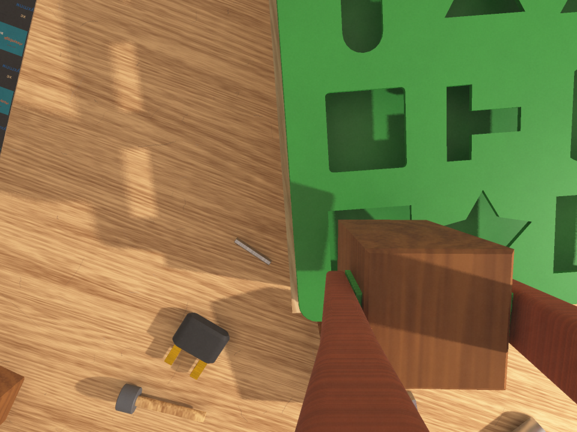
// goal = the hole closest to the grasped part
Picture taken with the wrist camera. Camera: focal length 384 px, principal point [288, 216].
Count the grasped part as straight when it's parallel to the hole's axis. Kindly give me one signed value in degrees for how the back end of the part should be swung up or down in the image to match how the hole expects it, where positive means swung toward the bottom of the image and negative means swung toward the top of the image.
+3.8°
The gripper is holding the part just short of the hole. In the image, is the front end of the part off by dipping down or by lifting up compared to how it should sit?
down
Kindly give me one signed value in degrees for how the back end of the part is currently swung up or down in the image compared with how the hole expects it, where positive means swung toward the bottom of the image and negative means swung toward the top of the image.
-3.8°
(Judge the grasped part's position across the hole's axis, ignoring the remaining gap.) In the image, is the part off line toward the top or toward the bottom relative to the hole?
Toward the bottom
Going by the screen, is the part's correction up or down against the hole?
The correction is up on the screen.
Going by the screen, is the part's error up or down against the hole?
The error is down on the screen.
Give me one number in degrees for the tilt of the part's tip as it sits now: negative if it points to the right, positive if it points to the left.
-1.6°
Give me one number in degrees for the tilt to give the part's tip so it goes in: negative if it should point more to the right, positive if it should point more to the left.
+1.6°
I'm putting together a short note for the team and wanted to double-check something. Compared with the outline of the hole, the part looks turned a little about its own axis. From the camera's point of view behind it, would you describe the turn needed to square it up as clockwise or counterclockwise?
Counterclockwise
